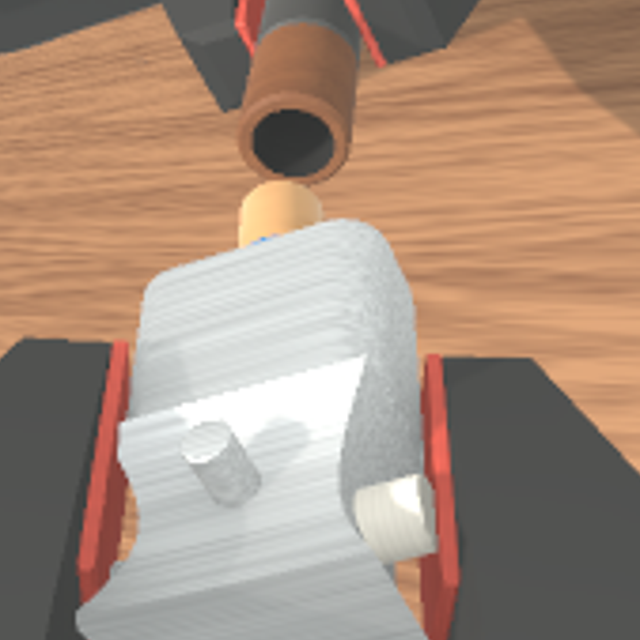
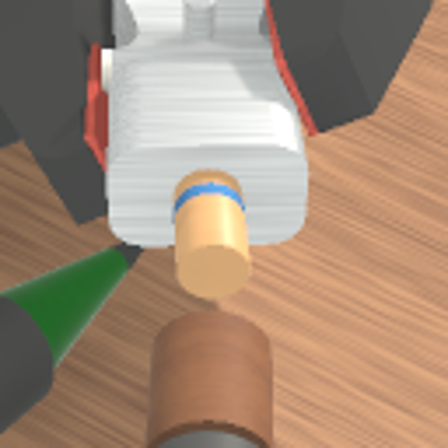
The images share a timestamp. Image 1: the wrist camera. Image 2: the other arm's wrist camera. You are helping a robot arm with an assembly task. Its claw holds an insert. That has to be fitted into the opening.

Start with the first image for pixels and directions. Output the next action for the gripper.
Tilt the insert's tail end 4 deg left, pivoting on its tip. Then slide it straight in.
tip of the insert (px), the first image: (281, 211)
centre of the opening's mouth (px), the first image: (293, 143)
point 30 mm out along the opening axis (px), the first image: (247, 428)
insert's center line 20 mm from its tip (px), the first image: (273, 412)
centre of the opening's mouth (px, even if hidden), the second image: (211, 350)
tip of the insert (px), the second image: (213, 272)
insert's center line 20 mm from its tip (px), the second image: (202, 130)
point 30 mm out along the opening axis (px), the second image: (218, 117)
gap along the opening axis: 8.6 mm
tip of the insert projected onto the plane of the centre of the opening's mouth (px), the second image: (211, 350)
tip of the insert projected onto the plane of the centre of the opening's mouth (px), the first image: (293, 143)
